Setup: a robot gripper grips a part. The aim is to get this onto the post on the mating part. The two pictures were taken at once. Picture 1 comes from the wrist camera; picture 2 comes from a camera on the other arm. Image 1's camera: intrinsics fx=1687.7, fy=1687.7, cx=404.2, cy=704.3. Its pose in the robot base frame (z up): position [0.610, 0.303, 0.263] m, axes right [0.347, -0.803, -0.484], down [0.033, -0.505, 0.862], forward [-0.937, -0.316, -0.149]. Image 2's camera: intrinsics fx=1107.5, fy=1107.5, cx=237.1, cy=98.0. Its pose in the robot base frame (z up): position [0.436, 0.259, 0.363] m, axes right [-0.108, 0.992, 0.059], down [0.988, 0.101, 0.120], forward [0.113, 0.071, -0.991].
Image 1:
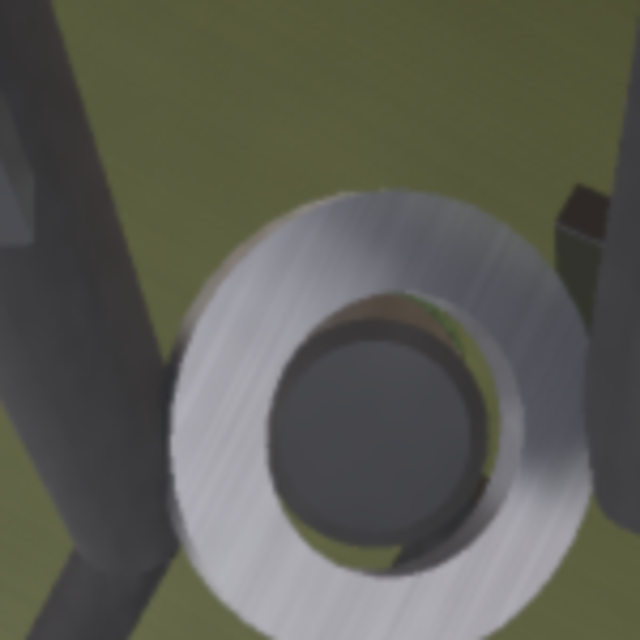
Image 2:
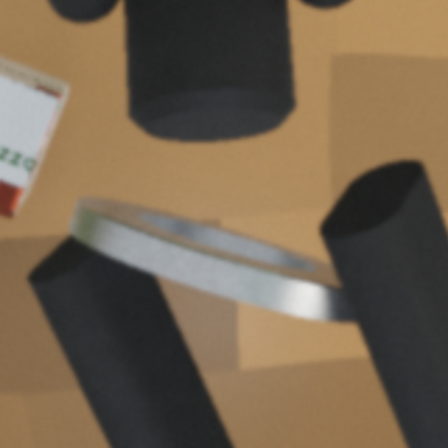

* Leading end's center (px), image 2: (227, 241)
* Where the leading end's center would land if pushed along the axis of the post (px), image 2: (220, 130)
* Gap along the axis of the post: 15 mm
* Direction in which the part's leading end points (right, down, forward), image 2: [0.29, -0.96, 0.03]
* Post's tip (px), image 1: (375, 438)
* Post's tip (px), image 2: (213, 126)
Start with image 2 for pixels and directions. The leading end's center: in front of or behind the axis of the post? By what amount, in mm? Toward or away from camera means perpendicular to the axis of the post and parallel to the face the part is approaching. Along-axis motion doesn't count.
2 mm behind
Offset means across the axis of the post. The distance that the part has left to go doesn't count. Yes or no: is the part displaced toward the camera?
No
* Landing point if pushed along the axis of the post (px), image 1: (377, 412)
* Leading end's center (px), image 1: (379, 432)
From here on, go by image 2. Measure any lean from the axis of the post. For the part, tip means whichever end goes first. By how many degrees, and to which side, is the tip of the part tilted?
20° to the right
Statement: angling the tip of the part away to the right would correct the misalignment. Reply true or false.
false
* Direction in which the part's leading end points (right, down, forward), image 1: [-0.43, -0.24, 0.87]
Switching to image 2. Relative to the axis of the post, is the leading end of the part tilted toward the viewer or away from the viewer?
Toward
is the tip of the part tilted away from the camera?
no
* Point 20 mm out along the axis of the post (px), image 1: (376, 469)
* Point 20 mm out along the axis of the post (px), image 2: (222, 279)
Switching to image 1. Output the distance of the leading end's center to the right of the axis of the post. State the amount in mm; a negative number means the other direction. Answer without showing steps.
0
